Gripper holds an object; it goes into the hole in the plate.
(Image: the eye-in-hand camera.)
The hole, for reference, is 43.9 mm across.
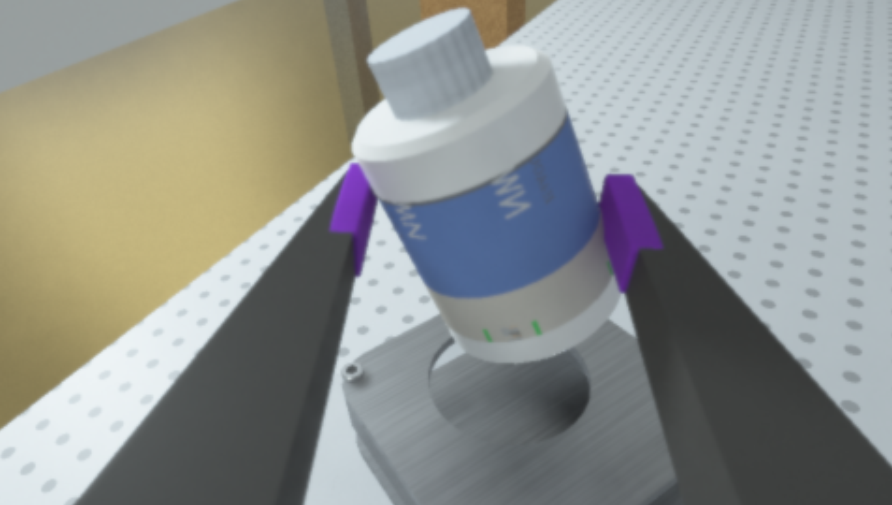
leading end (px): (533, 303)
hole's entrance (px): (507, 376)
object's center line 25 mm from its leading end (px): (497, 220)
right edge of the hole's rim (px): (591, 380)
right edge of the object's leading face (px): (614, 284)
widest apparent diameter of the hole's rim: 164 px
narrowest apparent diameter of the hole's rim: 123 px
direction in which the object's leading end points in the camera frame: [0.43, 0.78, 0.46]
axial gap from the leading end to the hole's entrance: 29.1 mm
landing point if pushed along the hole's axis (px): (531, 384)

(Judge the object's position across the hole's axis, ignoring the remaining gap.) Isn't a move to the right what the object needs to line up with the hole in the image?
No

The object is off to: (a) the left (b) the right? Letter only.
b

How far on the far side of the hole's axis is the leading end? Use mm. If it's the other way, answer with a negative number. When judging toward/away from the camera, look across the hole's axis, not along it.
-2.2

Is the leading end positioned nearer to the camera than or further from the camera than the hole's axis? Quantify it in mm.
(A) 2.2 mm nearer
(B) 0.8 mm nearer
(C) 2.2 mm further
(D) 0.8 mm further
A

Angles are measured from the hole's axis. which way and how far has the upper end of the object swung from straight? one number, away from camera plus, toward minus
+2°
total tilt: 19°
